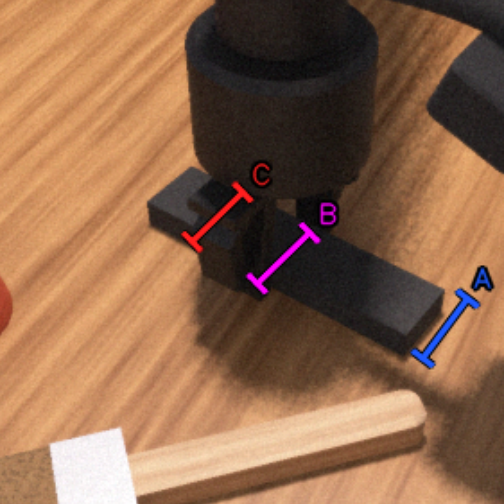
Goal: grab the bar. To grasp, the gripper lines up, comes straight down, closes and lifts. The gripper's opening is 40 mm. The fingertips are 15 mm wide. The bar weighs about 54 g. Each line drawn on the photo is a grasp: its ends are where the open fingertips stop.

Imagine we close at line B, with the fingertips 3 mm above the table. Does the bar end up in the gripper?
Yes
